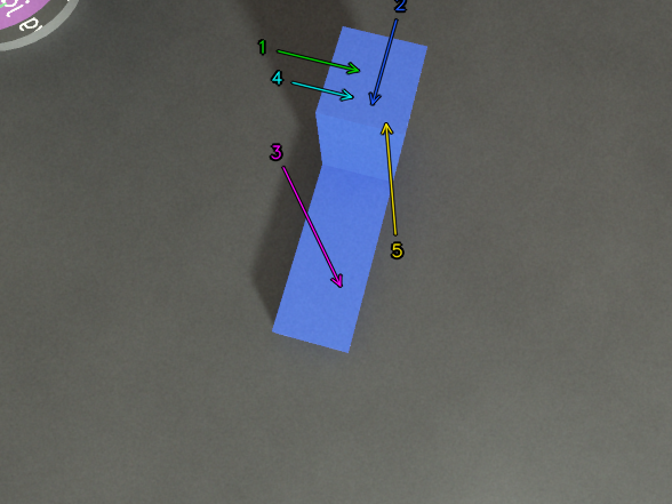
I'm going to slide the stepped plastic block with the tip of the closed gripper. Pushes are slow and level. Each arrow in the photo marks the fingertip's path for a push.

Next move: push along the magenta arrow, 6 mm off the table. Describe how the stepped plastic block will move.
It slides, and turns counterclockwise by about 30° (seen from above).
